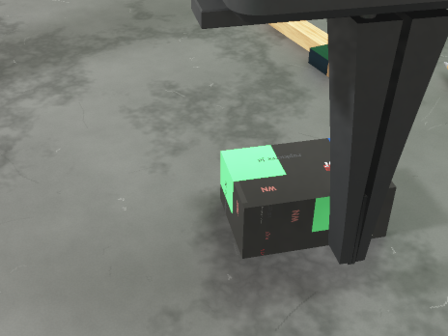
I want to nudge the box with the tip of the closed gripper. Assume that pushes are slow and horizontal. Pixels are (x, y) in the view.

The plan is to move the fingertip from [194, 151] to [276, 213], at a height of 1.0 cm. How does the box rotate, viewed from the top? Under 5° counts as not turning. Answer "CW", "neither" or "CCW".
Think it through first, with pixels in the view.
In the view, it goes mostly right.
The center of mass is at [302, 193]. Projected to the push's height, it's at [301, 202].
The push's line passes below the center of mass.
Pushing right, below the center of mass, turns it counterclockwise.
Answer: CCW
